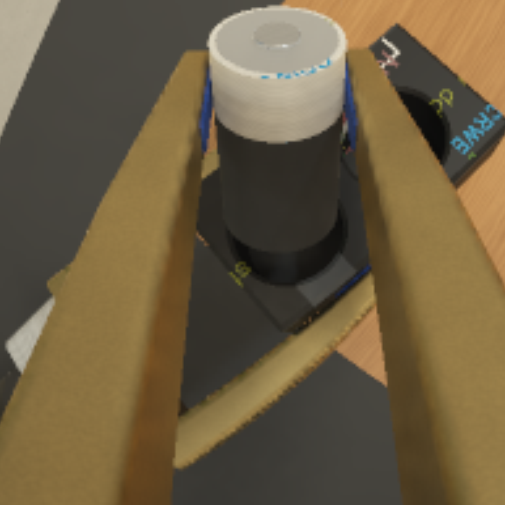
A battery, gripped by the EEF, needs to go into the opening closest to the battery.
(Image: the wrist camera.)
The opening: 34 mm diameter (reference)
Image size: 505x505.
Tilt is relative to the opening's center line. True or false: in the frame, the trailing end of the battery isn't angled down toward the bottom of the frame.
True
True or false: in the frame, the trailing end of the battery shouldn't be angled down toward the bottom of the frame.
False
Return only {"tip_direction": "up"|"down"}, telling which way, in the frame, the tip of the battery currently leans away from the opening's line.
{"tip_direction": "down"}
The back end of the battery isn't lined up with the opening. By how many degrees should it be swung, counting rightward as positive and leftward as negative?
-5°
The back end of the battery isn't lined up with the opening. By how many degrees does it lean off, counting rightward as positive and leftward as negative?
+5°
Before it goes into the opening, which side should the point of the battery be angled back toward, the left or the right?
It should be angled back toward the right.
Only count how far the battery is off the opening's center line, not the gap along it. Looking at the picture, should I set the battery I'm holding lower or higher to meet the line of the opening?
lower
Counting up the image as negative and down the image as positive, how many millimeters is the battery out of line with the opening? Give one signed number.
-4.0 mm
